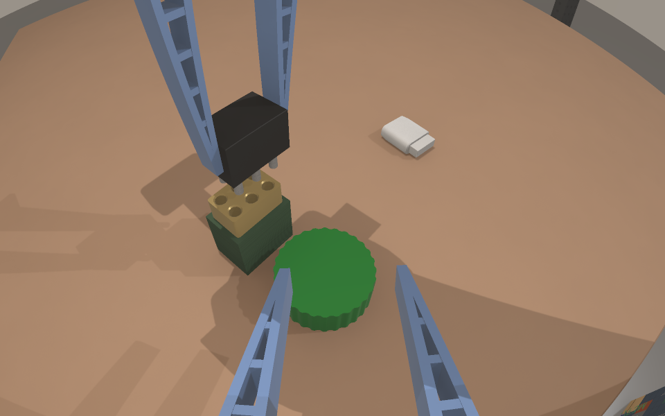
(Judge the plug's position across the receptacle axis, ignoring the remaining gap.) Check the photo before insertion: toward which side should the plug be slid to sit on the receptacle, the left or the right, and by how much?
The left, 4.5 mm
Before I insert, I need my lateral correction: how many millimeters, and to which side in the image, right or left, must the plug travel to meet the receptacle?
4.5 mm, left
